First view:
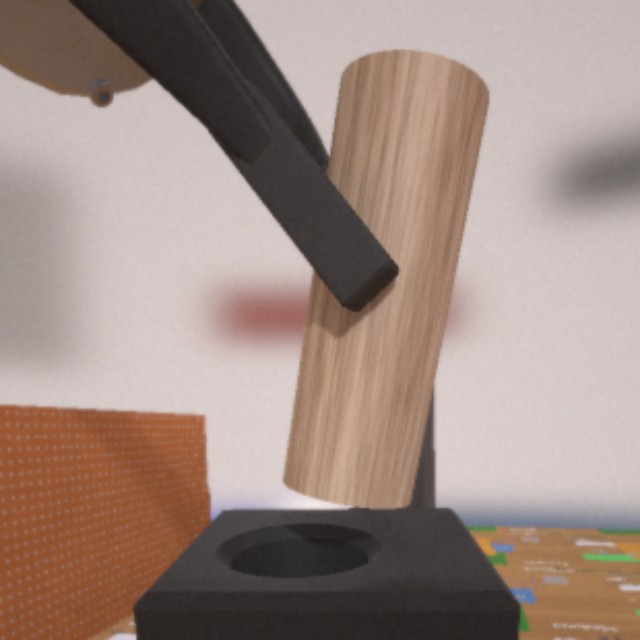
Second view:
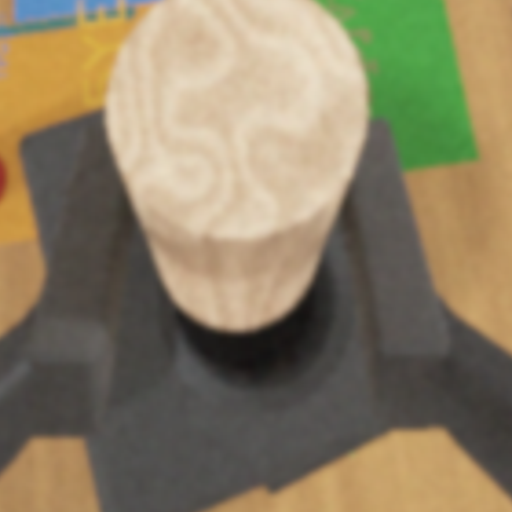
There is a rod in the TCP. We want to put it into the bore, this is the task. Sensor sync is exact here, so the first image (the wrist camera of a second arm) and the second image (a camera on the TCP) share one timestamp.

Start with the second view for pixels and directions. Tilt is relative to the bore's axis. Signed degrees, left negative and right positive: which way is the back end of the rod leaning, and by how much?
-4°

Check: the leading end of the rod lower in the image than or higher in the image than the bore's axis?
Higher

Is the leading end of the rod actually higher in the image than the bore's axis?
Yes

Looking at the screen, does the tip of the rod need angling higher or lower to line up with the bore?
Higher

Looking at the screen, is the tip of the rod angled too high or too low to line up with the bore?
Too low
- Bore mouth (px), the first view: (299, 546)
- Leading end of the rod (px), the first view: (346, 489)
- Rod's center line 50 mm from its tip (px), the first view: (409, 118)
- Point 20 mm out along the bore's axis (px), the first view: (294, 413)
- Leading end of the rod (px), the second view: (237, 236)
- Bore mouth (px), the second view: (257, 296)
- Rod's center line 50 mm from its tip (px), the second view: (237, 108)
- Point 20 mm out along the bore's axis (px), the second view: (272, 304)
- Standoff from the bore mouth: 8.6 mm
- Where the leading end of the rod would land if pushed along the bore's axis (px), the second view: (232, 237)
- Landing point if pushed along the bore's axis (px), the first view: (347, 544)
